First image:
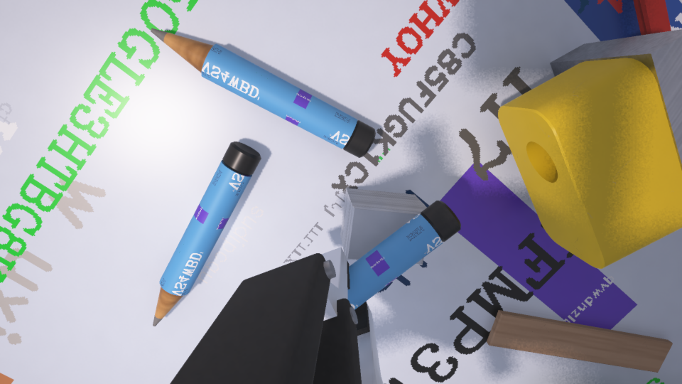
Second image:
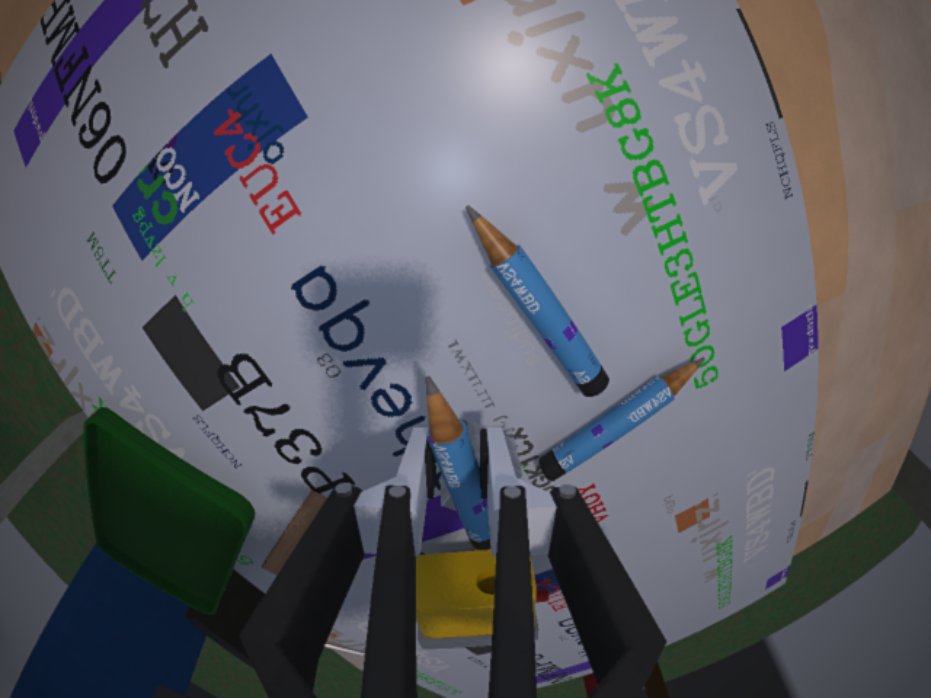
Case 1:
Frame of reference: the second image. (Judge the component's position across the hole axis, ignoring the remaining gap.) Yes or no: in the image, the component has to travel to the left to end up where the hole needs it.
No
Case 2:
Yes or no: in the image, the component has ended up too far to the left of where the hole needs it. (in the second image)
Yes
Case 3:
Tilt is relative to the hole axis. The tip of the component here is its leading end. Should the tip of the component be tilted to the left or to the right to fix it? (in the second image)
The tip should be tilted to the left.
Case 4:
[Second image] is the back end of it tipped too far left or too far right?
left
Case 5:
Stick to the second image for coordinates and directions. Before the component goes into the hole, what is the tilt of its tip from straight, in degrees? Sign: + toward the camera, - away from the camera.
-6°
